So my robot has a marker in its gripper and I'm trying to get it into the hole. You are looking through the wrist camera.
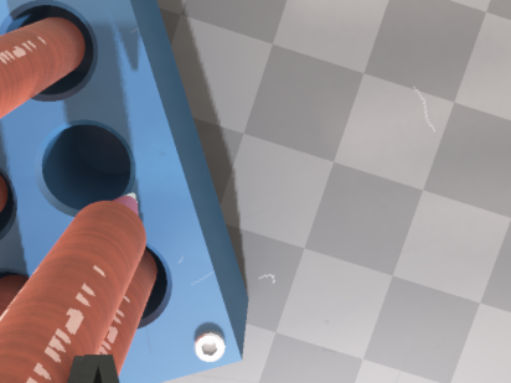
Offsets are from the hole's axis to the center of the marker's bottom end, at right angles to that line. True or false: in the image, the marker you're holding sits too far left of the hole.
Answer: False
